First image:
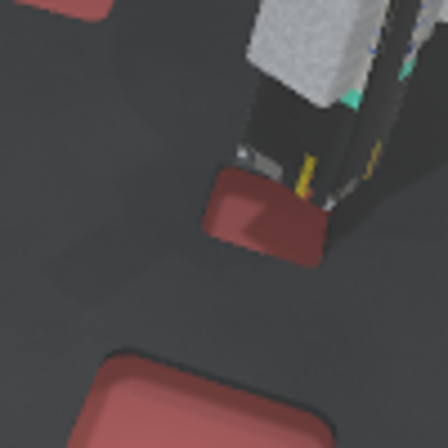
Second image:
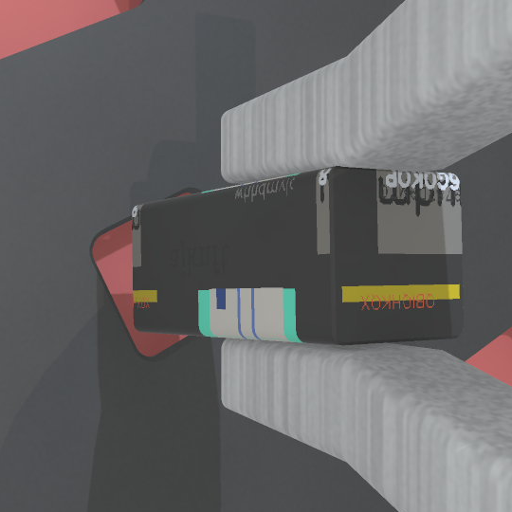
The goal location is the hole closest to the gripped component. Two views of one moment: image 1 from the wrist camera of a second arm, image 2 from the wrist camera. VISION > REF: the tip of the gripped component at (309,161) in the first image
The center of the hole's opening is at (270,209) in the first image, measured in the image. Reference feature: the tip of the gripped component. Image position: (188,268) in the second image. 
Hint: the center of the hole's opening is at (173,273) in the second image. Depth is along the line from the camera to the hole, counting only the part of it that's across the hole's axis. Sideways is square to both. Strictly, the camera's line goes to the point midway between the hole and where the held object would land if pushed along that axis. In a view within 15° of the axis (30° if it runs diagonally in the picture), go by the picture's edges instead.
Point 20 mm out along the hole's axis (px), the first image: (300,121)
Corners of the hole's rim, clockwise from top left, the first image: (223,157), (333,191), (320,268), (200,229)
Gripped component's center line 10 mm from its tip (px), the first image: (323,113)
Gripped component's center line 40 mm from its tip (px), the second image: (349,258)
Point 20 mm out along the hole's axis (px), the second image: (230,272)
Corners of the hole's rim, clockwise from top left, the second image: (87,242), (199,186), (250,301), (146,364)
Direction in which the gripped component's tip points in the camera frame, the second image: [-0.55, 0.02, 0.83]
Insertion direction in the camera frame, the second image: [-0.53, 0.01, 0.85]
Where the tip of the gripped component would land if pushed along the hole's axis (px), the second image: (149,269)
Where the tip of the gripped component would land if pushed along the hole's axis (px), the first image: (286,224)
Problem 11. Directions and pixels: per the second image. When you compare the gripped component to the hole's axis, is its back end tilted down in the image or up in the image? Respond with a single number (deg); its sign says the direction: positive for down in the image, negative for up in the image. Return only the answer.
-0.9
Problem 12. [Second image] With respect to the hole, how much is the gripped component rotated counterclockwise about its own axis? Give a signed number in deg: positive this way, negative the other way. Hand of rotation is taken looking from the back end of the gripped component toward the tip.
-26.2
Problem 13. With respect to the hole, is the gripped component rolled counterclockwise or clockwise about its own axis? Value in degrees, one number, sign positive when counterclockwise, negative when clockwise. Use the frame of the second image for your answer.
-26.2
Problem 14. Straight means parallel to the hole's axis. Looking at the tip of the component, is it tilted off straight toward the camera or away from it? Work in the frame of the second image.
Toward
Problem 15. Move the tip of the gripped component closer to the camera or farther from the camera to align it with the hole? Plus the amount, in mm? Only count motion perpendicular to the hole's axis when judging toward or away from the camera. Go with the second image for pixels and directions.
Farther, 4.2 mm
